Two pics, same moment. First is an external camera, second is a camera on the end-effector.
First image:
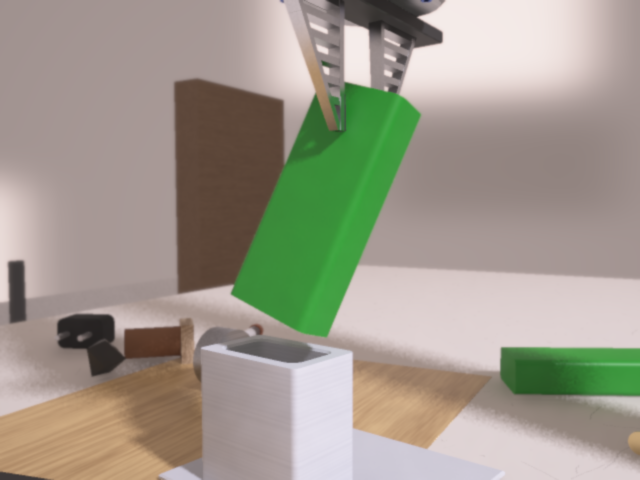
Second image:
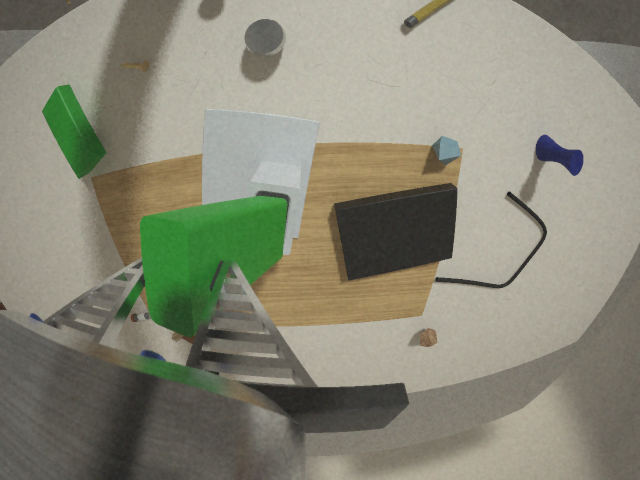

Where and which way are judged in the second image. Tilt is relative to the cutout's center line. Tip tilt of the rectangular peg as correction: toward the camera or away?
As correction, the tip should be tilted 15° toward the camera.
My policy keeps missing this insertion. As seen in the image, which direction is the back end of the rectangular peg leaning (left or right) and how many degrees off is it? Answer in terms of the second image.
Left, 19 degrees
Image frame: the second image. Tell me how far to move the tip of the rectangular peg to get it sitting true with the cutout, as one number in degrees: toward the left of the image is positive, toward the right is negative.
19°
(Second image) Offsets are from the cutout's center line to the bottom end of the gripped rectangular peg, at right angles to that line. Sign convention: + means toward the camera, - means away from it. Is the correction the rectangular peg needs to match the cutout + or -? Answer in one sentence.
The correction is -.
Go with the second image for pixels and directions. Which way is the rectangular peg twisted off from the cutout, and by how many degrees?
Counterclockwise, 6°
